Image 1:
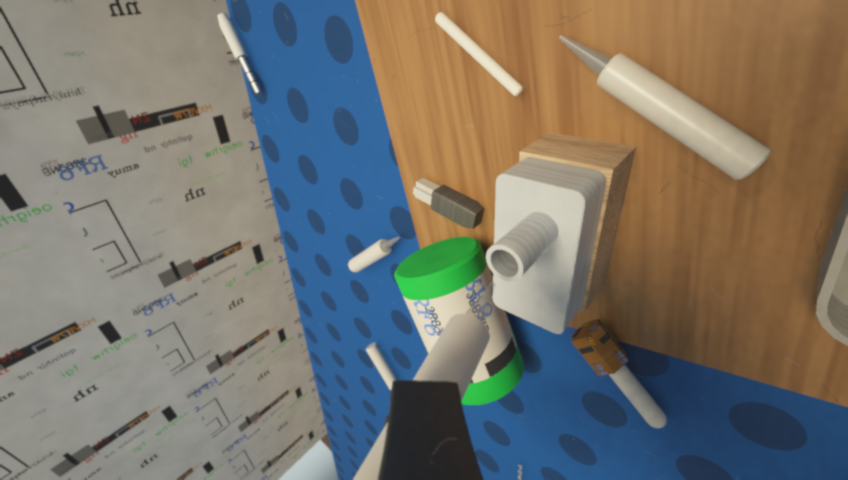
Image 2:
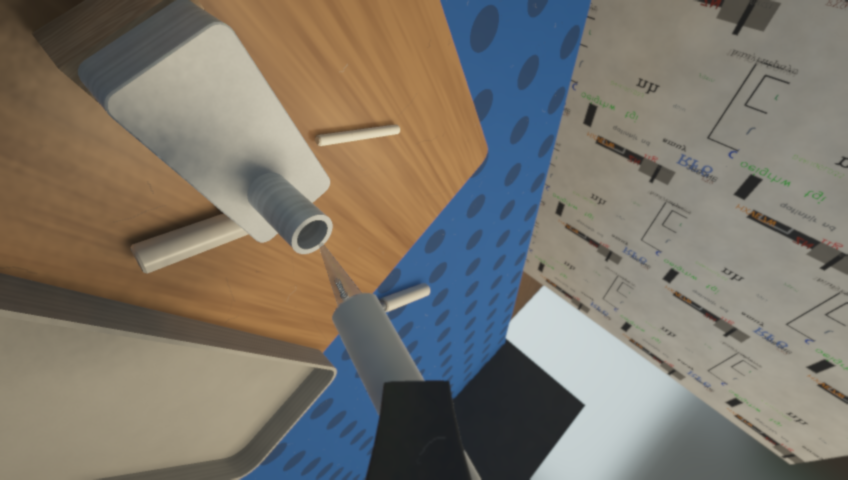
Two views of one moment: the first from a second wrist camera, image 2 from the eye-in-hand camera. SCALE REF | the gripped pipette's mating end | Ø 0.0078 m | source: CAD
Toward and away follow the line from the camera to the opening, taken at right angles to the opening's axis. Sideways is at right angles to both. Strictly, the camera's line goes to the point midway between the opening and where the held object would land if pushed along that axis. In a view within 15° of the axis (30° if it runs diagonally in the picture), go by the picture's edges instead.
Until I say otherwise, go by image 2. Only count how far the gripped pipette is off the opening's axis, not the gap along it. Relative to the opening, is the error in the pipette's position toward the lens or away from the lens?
Toward the lens
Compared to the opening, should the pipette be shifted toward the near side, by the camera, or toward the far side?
Toward the far side, 4 mm.
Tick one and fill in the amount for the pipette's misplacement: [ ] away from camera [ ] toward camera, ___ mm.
Toward camera, 4 mm
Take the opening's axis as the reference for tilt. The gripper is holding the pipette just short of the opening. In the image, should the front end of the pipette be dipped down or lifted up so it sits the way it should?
down
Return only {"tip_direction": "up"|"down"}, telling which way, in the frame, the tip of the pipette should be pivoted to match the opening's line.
{"tip_direction": "down"}
